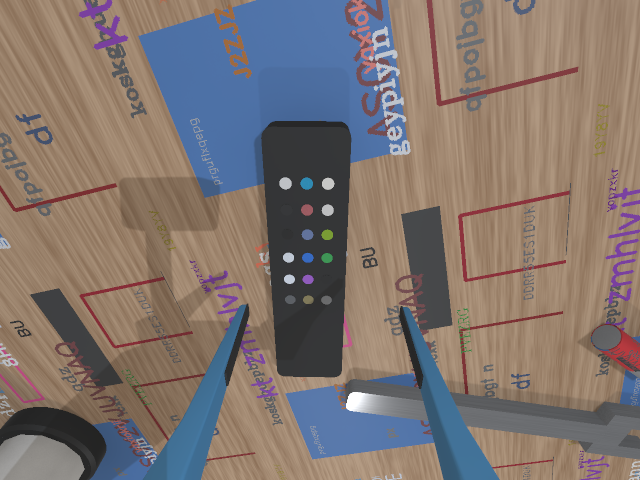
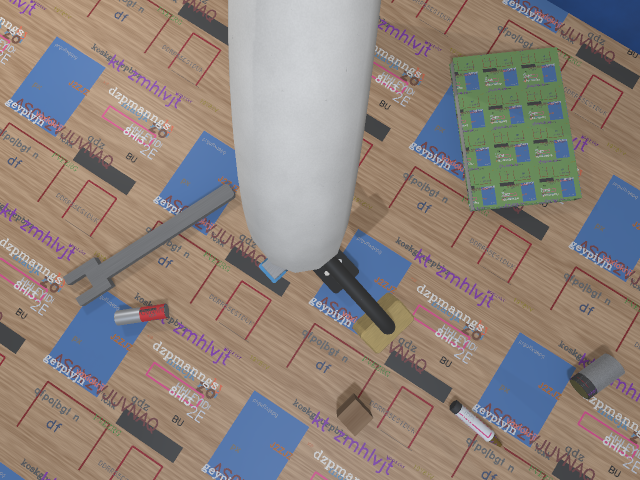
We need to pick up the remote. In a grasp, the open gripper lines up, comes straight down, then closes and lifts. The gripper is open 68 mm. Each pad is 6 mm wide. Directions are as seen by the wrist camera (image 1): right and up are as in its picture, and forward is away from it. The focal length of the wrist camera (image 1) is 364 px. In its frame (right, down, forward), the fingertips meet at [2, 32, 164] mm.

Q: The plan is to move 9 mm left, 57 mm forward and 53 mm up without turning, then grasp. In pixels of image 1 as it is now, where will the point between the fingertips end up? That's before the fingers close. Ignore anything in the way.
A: [307, 204]

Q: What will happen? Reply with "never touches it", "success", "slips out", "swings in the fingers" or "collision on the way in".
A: success

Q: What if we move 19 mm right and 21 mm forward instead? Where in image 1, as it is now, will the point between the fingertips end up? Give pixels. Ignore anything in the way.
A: [361, 302]

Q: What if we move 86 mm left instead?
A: [134, 310]

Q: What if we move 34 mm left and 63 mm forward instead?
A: [267, 290]

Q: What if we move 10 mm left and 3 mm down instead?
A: [301, 316]

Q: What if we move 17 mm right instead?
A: [361, 310]

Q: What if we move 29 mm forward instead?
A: [323, 299]

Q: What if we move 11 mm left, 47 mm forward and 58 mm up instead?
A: [304, 195]

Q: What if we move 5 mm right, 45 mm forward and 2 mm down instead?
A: [331, 298]
